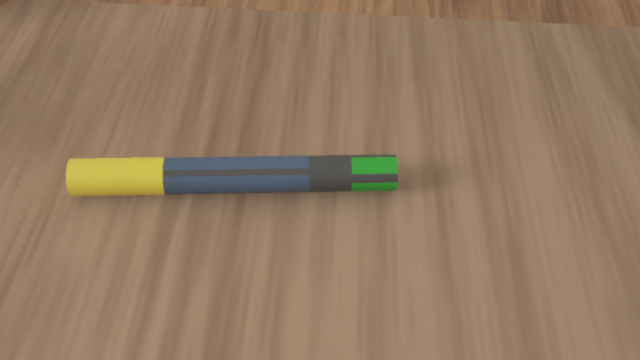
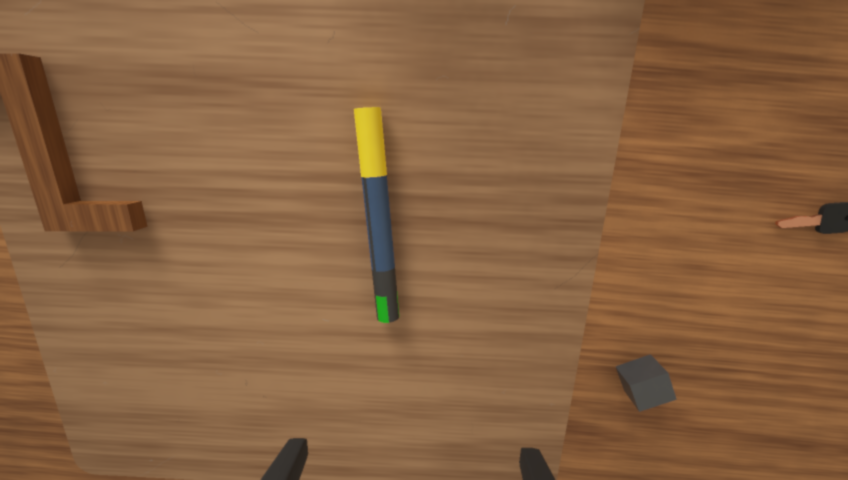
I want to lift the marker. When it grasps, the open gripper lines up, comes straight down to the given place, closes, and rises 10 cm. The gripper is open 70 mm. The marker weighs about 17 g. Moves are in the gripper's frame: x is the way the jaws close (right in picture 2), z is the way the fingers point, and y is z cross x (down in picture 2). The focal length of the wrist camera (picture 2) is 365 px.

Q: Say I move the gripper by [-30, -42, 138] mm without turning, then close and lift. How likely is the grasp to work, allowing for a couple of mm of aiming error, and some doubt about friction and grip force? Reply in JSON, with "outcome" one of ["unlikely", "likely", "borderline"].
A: {"outcome": "likely"}

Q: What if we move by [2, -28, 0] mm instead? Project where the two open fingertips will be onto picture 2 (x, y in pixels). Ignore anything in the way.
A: [306, 373] and [534, 382]

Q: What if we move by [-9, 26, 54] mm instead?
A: [329, 395] and [470, 401]

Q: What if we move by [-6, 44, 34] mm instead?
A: [325, 460] and [479, 467]

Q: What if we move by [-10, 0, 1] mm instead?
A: [278, 443] and [488, 452]
